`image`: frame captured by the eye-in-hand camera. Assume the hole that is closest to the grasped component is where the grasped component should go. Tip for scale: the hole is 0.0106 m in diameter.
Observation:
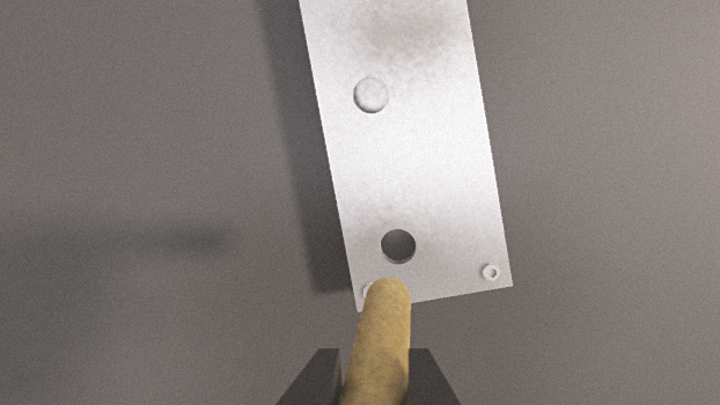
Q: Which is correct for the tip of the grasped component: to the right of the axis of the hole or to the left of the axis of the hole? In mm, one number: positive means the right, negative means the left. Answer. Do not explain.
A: -1.2
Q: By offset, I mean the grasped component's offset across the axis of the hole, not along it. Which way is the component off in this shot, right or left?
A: It's off to the left.
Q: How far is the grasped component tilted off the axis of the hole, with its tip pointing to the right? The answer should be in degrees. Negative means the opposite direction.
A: 0.4
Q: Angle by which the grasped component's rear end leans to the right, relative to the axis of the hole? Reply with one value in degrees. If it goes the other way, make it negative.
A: -0.4
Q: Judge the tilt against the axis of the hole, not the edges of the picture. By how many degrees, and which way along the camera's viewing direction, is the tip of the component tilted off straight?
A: 1.8° away from the camera
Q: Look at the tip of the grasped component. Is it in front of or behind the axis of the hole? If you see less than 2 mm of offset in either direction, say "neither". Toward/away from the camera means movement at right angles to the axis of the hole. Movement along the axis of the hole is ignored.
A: neither
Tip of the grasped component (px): (388, 299)
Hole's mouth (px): (398, 246)
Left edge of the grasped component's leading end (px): (365, 297)
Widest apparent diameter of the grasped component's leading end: 45 px
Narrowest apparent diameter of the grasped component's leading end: 44 px
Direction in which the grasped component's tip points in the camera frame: [0.00, -0.06, 1.00]
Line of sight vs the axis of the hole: 15.4°
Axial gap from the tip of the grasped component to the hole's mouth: 45.3 mm
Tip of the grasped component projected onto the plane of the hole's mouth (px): (394, 245)
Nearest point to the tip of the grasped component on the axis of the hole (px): (393, 301)
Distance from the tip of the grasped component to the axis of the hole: 1.2 mm
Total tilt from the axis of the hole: 1.8°
